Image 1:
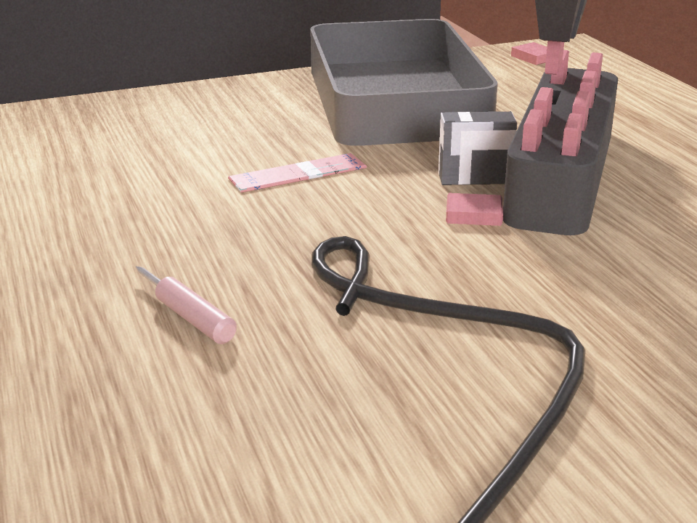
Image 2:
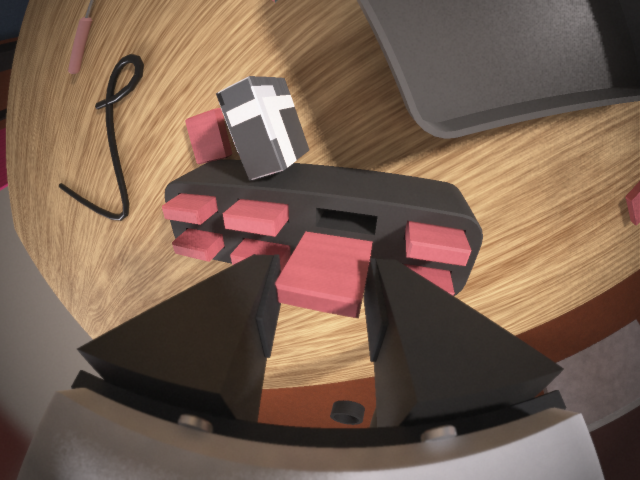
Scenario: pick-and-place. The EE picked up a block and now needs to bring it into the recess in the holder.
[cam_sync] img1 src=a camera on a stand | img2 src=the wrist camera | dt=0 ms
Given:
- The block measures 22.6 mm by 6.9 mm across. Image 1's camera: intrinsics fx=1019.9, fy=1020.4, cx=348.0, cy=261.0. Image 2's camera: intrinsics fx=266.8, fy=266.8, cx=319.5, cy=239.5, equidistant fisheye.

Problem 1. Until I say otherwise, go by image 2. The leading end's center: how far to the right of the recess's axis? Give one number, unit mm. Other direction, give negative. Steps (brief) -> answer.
Leading end at (338, 243), recess at (345, 221)
Gap along the axis ≈ 16.6 mm
Pushed straight in, it lands at (346, 221)
Its miss has a component of 0.8 px to the right
Scale that way ≈ 2.55 px/mm
Offset = 0.8 / 2.55 = 0.3 mm
Answer: +0.3
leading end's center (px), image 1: (553, 68)
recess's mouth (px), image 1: (550, 96)
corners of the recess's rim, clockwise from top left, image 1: (546, 89), (561, 90), (555, 104), (540, 103)
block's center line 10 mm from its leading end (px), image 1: (555, 51)
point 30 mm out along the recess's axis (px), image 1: (555, 45)
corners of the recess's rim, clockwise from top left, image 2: (315, 207), (377, 216), (374, 235), (315, 226)
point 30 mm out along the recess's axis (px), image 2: (328, 267)
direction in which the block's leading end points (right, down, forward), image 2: [0.25, -0.51, 0.82]
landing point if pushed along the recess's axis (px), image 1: (550, 96)
